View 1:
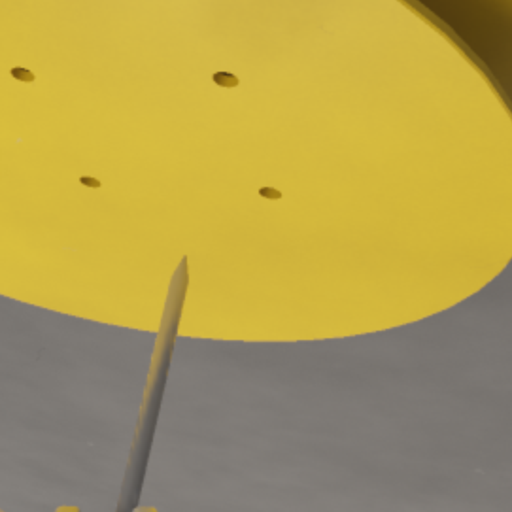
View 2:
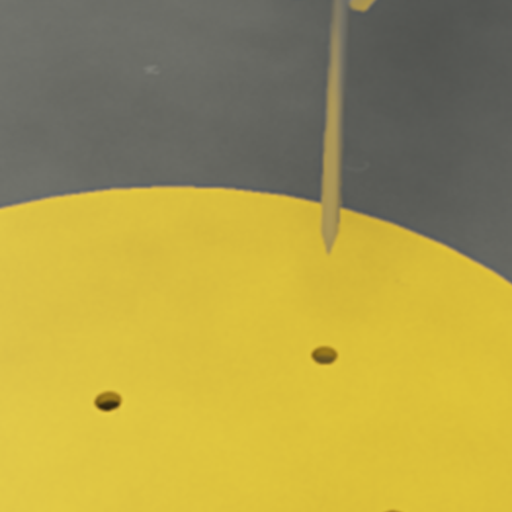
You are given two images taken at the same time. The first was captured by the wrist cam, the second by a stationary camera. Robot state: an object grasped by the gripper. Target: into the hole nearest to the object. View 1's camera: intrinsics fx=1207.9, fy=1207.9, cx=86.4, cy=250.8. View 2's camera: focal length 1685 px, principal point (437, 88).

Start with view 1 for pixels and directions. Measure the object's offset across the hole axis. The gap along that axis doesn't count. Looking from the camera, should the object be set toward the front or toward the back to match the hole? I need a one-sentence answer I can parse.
It should be set toward the front.
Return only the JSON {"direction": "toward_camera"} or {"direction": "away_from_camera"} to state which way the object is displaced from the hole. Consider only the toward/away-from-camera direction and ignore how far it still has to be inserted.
{"direction": "away_from_camera"}
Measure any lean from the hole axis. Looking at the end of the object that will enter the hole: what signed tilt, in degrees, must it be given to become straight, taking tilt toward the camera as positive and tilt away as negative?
7.5°
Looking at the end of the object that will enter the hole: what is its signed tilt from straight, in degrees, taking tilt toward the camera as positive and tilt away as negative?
-7.5°
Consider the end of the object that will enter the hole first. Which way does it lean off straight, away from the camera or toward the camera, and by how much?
Away from the camera, 7.5°
